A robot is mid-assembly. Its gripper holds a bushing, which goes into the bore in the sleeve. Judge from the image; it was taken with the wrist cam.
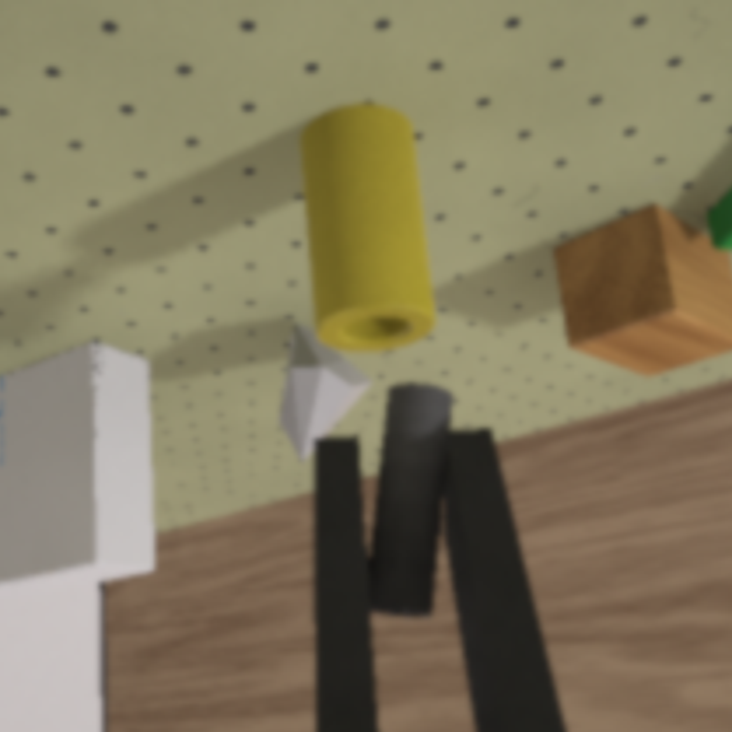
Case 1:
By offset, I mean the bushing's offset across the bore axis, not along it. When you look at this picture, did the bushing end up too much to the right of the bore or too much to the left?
right

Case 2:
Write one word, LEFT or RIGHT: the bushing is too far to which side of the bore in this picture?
RIGHT

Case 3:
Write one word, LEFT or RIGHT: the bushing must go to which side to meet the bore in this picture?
LEFT

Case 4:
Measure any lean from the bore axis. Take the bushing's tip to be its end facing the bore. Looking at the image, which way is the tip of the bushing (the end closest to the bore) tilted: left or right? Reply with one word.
right
